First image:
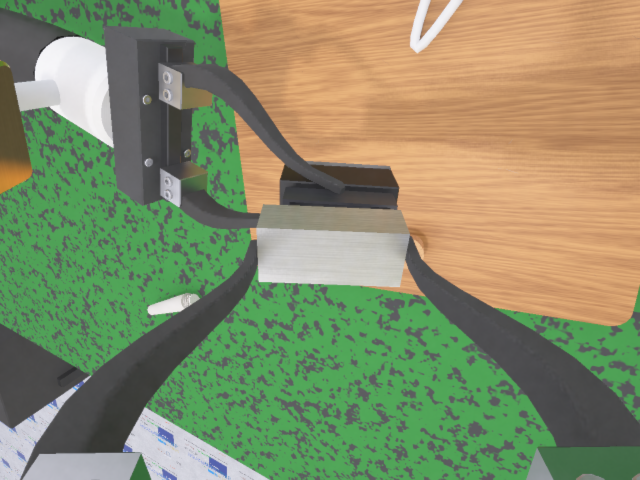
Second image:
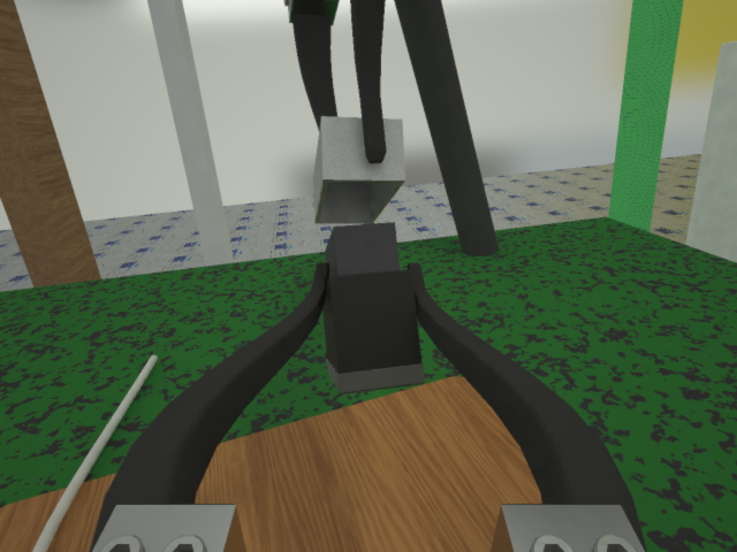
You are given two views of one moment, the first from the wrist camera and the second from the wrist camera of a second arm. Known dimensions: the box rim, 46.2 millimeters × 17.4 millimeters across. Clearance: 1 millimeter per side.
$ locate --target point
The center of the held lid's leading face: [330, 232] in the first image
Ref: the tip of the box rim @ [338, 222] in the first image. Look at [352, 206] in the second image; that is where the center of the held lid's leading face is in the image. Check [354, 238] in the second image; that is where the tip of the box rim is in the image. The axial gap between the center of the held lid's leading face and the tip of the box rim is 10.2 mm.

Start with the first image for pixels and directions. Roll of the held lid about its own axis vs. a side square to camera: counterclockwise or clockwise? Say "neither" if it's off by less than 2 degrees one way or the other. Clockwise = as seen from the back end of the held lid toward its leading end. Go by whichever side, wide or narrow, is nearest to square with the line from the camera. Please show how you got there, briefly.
Across its leading end, its midline runs from [264, 230] to [396, 235]
Square to the camera, that would run from [264, 235] to [397, 230]
So it's rolled about 5° clockwise
Answer: clockwise

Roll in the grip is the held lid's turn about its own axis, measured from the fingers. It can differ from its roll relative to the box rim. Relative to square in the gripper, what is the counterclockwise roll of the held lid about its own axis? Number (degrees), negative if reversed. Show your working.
Across its leading end, its midline runs from [264, 230] to [396, 235]
Square in the fingers, that would run from [264, 234] to [397, 230]
So it's rolled about 5° clockwise
Answer: -5

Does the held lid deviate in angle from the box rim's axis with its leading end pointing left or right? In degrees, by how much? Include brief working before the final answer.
Leading end at [330, 232]
10 mm back along its center line: [331, 246]
If it were straight, that would be at [330, 245]
The difference has a component of 0.1 px right
At about 2.74 px/mm, that's 0.1 / 2.74 = 0.0 mm
Its back end leans asin(0.0 / 10) = 0° that way
Answer: 0 degrees

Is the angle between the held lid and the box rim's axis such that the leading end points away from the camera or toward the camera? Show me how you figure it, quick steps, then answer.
If it were straight, the held lid would be seen about 27° from end-on
It's seen about 30° from end-on
Its back end leans 30 - 27 = 3° away from the camera, so its leading end points toward the camera
Answer: toward

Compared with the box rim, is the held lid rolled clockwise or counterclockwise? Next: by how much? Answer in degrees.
counterclockwise, 1 degree
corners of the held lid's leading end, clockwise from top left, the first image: [263, 203], [400, 209], [392, 259], [264, 254]
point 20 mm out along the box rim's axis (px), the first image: [340, 245]
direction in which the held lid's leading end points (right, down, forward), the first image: [0.00, -0.52, 0.85]
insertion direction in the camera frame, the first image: [0.01, -0.46, 0.89]
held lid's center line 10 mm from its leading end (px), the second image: [351, 176]
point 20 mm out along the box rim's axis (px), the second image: [348, 180]
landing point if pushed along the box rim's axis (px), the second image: [355, 237]
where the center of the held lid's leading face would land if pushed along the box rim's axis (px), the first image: [330, 221]
